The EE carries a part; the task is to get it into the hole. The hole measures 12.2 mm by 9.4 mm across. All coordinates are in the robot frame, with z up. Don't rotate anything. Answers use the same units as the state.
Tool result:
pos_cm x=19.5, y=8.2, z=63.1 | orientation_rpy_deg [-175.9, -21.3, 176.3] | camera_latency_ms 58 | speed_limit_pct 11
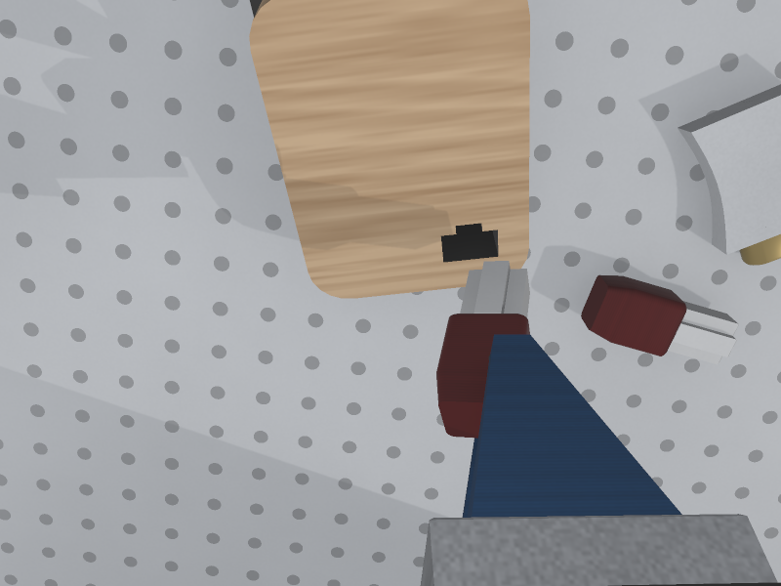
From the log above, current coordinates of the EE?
x=19.5, y=8.2, z=63.1
